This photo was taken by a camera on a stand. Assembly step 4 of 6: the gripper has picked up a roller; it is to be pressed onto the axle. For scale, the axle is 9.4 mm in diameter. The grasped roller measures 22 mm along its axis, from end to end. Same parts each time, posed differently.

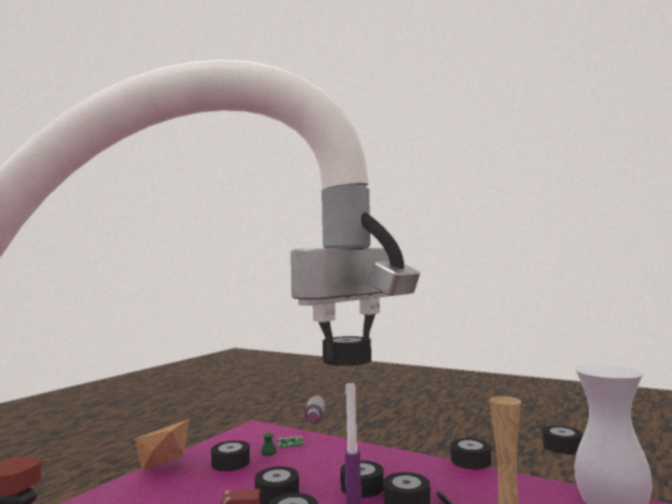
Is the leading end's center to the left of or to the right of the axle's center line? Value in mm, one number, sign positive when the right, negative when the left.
-2.7

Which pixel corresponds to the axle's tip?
[350, 384]

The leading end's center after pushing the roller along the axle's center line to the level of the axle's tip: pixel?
[347, 384]

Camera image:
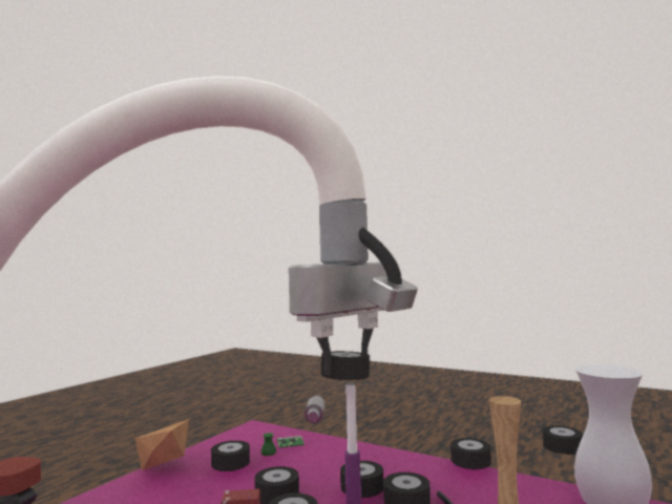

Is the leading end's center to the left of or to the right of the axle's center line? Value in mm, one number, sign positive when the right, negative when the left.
-5.4

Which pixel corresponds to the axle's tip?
[350, 384]

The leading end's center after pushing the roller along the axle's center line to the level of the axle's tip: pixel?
[345, 384]

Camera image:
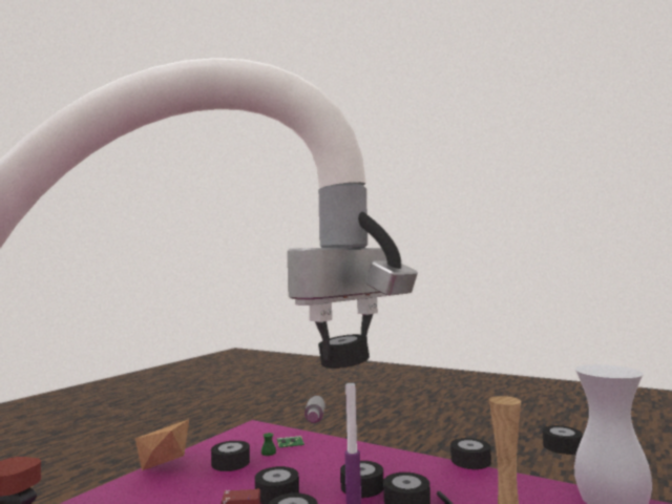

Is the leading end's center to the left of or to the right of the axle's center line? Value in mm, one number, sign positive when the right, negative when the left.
-4.3

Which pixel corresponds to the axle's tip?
[350, 384]

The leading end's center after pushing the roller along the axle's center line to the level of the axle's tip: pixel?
[346, 384]

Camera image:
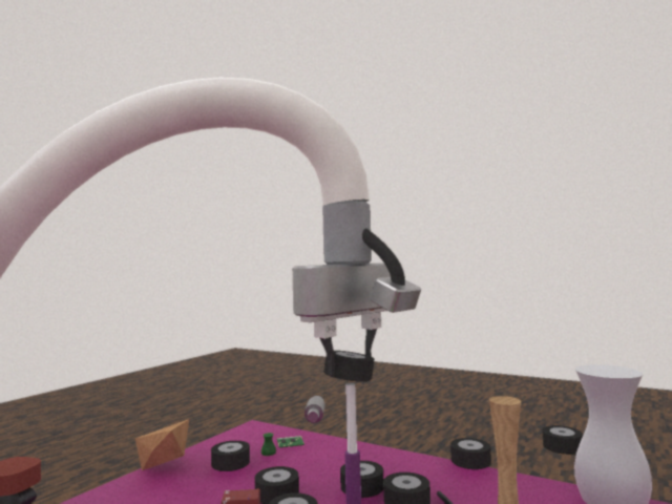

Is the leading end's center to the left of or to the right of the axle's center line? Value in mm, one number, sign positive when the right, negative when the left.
-2.8

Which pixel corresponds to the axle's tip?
[350, 384]

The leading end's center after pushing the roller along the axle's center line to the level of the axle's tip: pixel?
[347, 383]

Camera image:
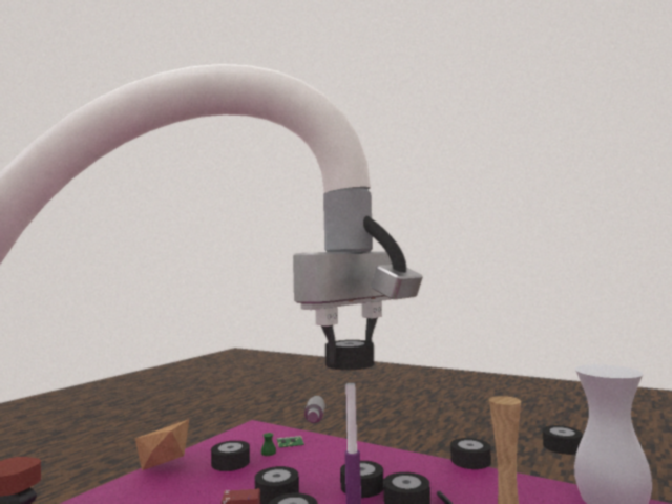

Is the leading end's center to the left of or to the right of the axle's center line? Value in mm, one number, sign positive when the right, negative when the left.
0.0

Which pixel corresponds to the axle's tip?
[350, 384]

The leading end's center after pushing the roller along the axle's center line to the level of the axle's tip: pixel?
[350, 384]

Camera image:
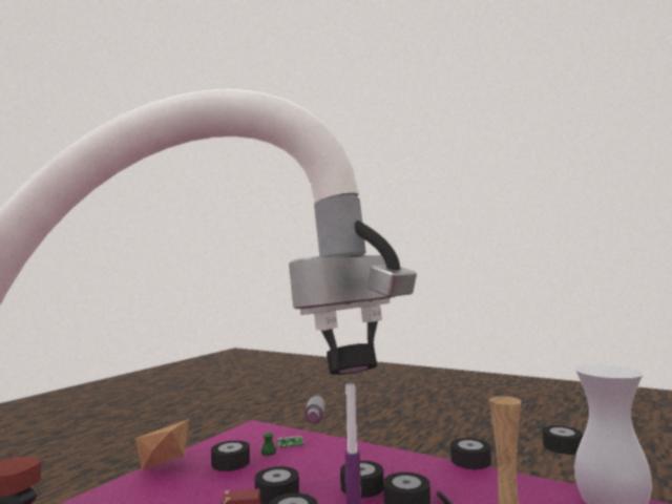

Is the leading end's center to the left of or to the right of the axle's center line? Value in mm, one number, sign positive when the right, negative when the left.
3.6

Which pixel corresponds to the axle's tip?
[350, 384]

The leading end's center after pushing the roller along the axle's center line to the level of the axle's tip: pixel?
[353, 384]

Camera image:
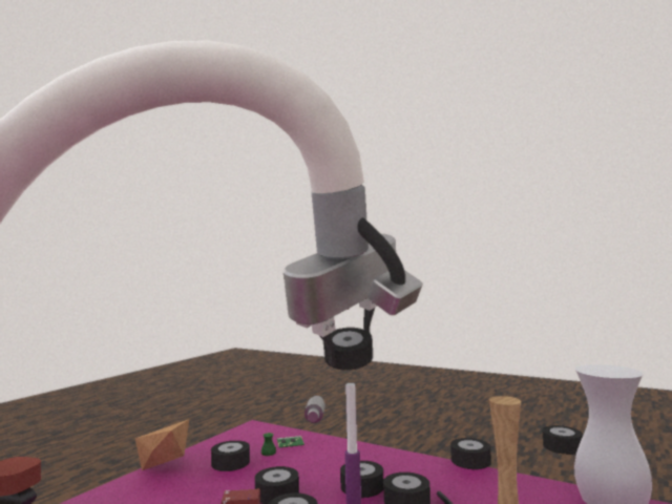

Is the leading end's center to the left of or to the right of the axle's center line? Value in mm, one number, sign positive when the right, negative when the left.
-0.8

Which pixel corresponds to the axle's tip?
[350, 384]

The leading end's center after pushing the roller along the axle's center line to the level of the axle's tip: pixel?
[349, 384]

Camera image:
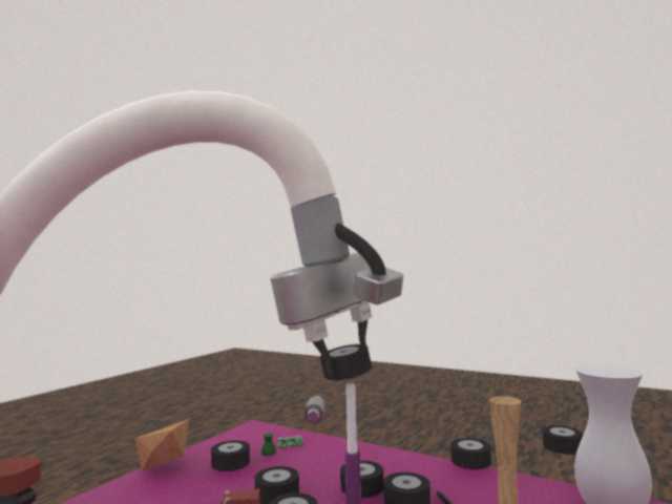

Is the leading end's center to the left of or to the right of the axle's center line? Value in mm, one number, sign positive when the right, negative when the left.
-2.0

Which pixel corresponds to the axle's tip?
[350, 384]

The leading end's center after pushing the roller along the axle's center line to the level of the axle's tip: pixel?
[348, 384]
